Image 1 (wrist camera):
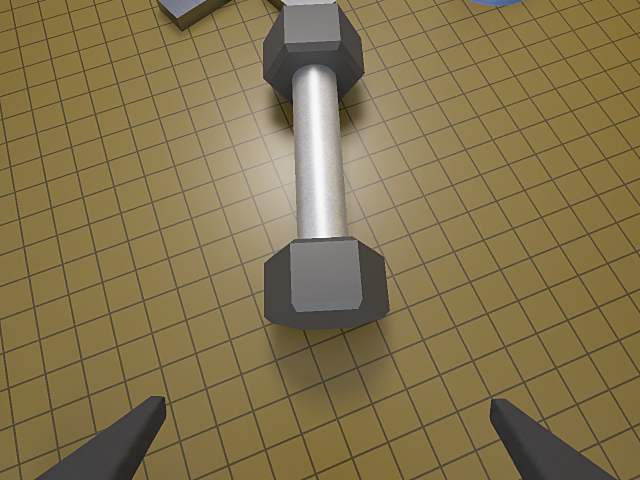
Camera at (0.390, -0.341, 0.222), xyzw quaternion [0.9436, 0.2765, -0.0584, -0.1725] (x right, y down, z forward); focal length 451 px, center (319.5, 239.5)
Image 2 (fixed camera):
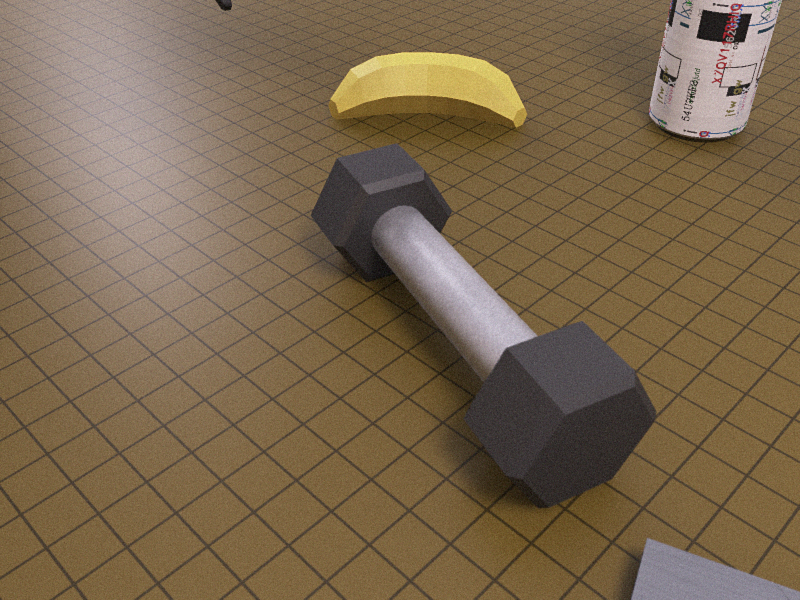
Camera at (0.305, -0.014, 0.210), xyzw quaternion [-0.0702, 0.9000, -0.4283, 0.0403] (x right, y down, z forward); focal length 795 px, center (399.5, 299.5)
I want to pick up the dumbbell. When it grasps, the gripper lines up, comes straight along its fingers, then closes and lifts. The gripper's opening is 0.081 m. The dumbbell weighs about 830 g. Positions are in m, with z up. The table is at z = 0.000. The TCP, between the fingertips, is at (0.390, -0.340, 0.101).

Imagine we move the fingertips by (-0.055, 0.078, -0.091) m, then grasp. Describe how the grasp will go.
It's held firmly, and lifts cleanly.

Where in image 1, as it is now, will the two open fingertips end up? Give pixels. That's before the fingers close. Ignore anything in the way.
(239, 211) and (396, 211)

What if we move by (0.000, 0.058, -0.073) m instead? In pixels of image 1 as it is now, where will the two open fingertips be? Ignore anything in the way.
(306, 290) and (491, 290)

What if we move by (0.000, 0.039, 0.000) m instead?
(254, 279) and (549, 280)
